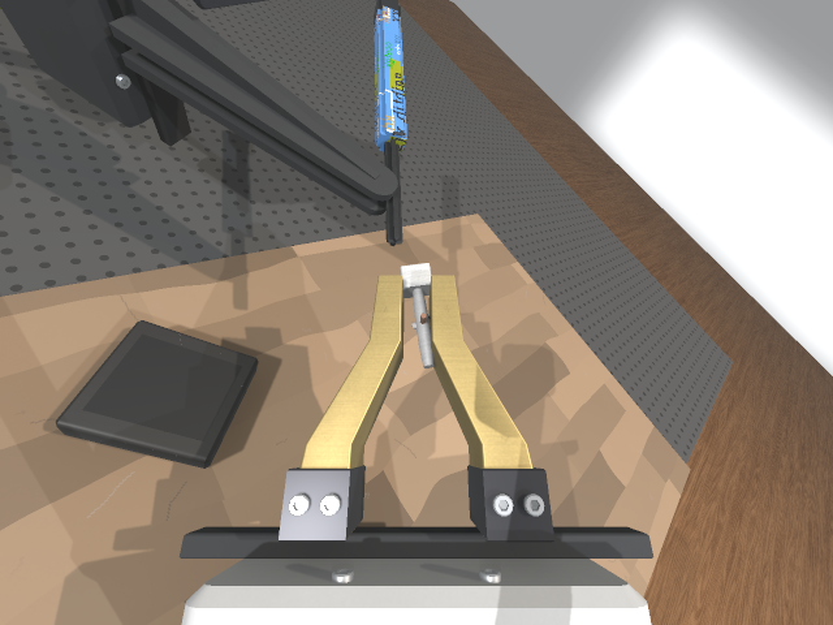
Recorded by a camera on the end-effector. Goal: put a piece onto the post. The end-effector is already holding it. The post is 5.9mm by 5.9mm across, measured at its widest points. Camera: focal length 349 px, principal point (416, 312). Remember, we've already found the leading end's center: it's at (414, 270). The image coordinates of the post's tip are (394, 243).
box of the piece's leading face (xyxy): [399, 262, 429, 278]
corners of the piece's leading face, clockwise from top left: (399, 265), (429, 262), (428, 274), (401, 278)
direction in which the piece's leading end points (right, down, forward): [-0.13, -0.94, 0.32]

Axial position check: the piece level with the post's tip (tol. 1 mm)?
no
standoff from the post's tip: 8.8 mm
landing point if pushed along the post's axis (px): (413, 250)

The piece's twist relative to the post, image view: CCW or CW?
CCW

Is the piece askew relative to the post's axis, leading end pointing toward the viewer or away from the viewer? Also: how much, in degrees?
toward, 2°

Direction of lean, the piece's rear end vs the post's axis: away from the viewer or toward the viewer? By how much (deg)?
away, 2°

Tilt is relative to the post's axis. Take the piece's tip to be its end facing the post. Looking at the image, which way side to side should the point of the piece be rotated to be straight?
Right

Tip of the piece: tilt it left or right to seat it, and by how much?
Right by 5°

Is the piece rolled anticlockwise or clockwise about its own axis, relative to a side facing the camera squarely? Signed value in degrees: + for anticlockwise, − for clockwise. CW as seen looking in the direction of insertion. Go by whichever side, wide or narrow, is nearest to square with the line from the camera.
-4

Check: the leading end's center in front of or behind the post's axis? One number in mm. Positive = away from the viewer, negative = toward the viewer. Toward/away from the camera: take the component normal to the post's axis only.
5.4
